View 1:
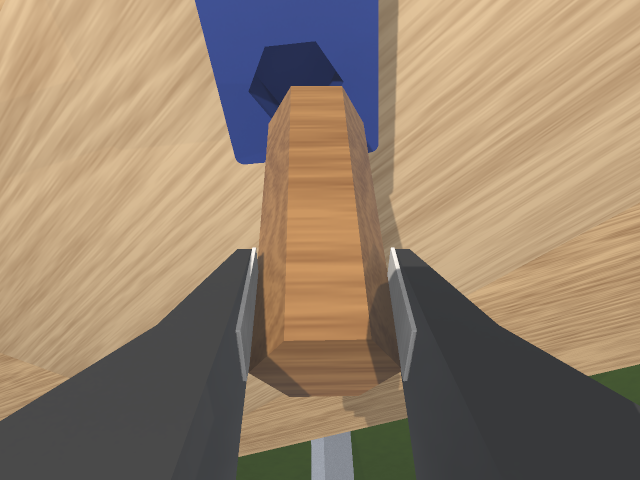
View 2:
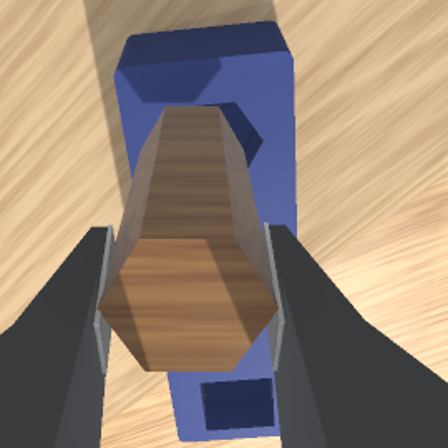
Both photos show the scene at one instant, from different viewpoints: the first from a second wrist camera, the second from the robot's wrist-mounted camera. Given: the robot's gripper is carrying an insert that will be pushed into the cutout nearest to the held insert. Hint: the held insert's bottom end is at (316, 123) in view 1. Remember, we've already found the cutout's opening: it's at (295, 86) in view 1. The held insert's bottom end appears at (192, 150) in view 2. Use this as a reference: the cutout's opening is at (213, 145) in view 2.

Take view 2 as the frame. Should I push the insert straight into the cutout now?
No. Tilt the insert's tail end 7.2 degrees away from the viewer, pivoting on its tip. Roll it 5.8 degrees anticlockwise, as seen from its tail end. Move the insert 7.2 mm to the right and 6.5 mm away from the viewer. Then slide it straight in.

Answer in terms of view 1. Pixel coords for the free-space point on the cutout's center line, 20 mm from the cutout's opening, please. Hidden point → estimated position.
(294, 110)

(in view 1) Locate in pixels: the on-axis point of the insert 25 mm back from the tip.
(317, 169)

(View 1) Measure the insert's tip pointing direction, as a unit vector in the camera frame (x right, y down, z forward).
[-0.02, -0.76, 0.65]

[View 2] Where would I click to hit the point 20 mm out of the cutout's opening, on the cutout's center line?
(214, 171)

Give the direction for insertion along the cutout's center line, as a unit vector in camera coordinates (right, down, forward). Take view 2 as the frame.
[0.00, -0.51, 0.86]

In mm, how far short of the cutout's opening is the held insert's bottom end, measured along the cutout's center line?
16.9 mm

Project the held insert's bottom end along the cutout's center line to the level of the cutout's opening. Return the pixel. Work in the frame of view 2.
(192, 129)

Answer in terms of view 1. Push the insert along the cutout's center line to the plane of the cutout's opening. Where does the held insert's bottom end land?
(315, 102)
